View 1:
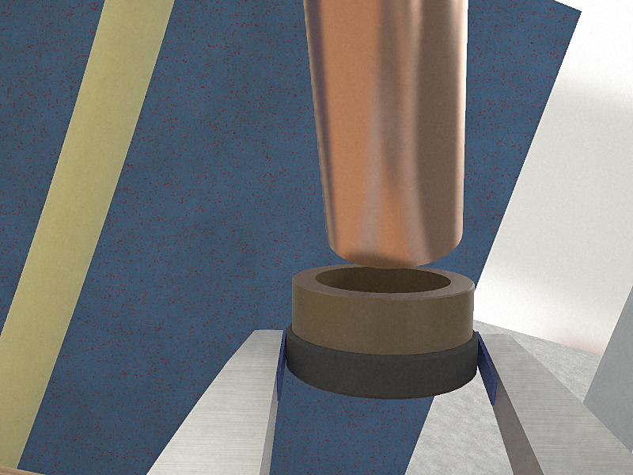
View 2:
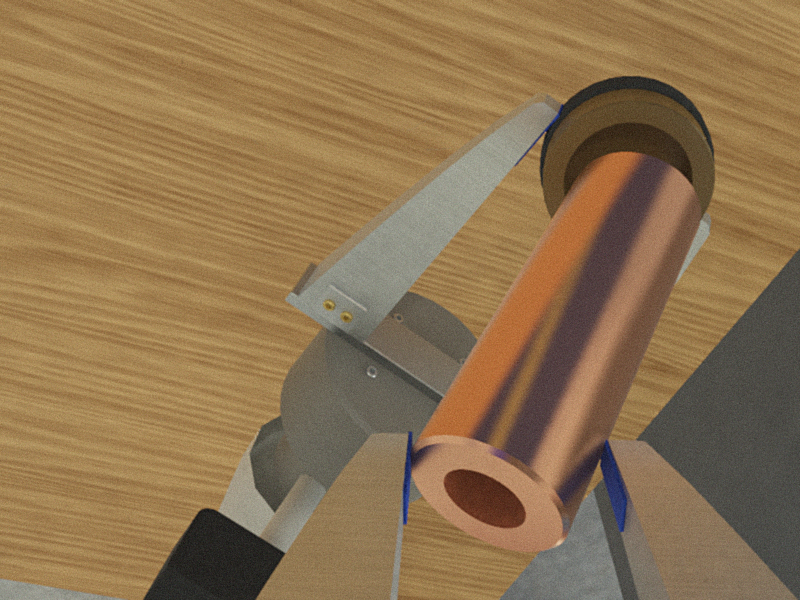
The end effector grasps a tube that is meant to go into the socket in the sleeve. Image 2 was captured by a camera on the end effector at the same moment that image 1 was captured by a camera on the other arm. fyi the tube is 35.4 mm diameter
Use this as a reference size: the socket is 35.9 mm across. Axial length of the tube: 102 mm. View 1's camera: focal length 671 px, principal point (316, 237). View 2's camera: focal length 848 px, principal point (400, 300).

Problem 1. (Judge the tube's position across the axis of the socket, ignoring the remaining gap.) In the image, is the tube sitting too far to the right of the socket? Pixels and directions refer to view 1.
Yes
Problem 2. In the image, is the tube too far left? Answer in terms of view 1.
No
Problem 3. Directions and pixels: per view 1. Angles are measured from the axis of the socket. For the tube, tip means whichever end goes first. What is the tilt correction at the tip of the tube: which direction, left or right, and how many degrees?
Left, 3.3°
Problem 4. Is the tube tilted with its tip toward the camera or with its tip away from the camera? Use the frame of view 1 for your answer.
It's tilted 24.1° with its tip away from the camera.
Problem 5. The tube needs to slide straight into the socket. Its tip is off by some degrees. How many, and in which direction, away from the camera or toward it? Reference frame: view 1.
24.1 degrees, away from the camera.
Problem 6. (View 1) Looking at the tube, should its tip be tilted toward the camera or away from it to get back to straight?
toward
